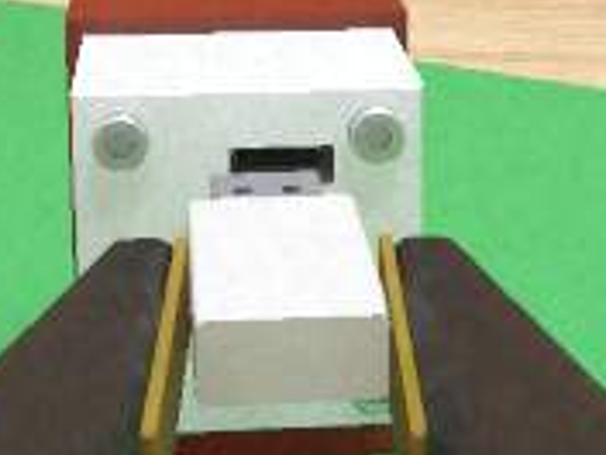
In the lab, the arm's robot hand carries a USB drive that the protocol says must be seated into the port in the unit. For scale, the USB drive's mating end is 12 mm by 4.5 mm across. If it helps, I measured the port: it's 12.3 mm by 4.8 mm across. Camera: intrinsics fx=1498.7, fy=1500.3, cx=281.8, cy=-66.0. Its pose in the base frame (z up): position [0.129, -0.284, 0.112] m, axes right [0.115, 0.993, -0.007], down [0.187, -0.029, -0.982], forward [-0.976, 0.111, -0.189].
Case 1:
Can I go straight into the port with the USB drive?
Not yet. Move the USB drive 2 mm right. Then guide it straight in.
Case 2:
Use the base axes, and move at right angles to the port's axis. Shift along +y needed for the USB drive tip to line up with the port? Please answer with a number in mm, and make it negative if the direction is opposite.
2
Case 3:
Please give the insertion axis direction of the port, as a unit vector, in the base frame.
[-1.00, 0.04, 0.00]
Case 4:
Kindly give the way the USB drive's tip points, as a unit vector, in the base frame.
[-1.00, 0.04, 0.00]
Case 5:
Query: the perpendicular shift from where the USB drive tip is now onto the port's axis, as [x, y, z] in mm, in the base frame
[0.1, 2.4, 0.5]
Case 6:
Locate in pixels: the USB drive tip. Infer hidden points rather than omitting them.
(264, 190)
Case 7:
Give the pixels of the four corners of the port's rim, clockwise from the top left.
(228, 148), (333, 145), (333, 184), (228, 187)
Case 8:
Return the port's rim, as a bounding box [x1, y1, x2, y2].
[228, 145, 333, 187]
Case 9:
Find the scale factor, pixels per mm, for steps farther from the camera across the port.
8.2
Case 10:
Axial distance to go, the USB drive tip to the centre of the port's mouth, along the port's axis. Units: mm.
6 mm
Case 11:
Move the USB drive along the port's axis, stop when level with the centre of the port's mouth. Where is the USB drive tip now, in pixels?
(260, 171)
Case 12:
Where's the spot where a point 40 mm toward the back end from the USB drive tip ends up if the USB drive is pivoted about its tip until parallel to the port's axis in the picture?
(293, 356)
